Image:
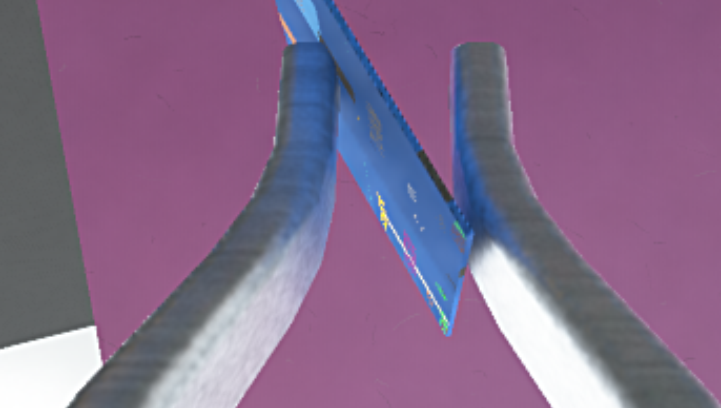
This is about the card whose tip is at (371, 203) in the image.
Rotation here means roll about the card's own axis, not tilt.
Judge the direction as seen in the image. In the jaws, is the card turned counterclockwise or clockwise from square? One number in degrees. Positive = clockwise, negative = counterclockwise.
-30
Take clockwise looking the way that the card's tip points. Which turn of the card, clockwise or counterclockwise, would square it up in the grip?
clockwise
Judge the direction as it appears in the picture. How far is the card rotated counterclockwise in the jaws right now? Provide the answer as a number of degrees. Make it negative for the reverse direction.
30
